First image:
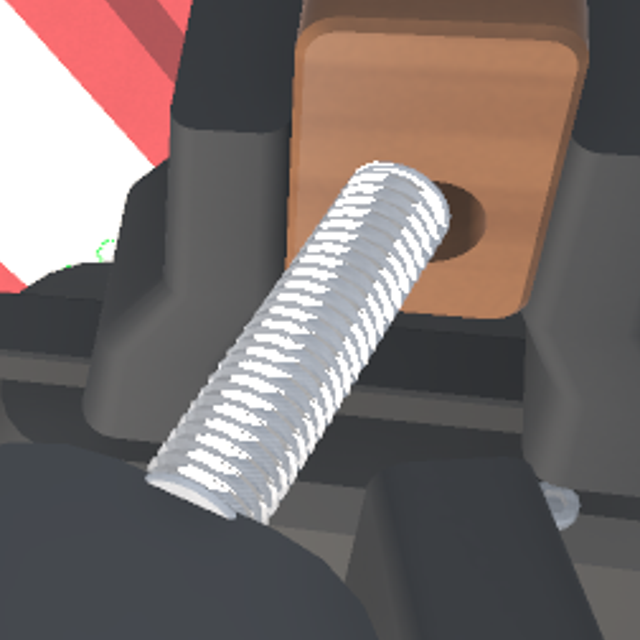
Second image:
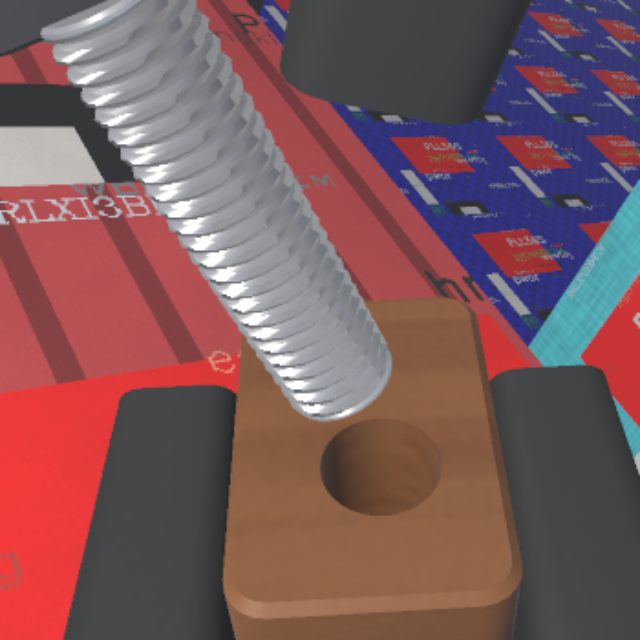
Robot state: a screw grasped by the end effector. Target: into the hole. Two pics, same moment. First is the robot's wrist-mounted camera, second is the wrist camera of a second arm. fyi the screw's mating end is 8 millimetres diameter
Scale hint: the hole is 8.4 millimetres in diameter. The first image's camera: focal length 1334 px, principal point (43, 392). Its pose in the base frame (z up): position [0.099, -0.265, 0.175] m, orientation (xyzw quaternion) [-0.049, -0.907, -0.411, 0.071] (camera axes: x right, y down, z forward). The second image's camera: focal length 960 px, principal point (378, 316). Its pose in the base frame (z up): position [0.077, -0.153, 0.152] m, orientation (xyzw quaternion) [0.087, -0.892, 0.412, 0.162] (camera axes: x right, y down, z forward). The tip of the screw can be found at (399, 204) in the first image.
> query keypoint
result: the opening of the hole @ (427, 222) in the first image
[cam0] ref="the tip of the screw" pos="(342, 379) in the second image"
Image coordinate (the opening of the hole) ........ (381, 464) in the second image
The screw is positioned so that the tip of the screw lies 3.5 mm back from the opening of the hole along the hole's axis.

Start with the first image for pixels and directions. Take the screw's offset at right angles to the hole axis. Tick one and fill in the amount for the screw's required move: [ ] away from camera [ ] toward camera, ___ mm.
Away from camera, 5.1 mm

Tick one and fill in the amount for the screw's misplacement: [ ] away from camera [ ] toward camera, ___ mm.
Toward camera, 5.1 mm

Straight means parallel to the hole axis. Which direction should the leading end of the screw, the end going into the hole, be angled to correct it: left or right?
left

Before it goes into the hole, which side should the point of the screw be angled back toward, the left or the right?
It should be angled back toward the left.

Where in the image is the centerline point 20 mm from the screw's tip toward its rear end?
(270, 398)

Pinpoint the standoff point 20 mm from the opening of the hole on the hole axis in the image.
(413, 435)

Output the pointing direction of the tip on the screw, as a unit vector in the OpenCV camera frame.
[0.54, -0.69, 0.49]

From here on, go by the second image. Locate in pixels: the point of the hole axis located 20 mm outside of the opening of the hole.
(372, 237)

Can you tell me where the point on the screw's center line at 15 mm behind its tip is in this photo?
(245, 221)

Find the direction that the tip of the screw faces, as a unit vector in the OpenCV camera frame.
[0.37, 0.67, 0.64]

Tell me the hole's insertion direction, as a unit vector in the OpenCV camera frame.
[0.02, 0.73, 0.69]

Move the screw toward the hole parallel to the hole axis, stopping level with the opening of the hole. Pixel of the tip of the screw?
(344, 412)

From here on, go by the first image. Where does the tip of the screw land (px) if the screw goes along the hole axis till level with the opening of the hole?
(401, 170)

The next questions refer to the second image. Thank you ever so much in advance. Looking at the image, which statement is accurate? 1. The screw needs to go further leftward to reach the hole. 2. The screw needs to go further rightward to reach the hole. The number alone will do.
2

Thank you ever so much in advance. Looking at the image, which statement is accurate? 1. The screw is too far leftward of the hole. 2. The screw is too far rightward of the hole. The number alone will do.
1
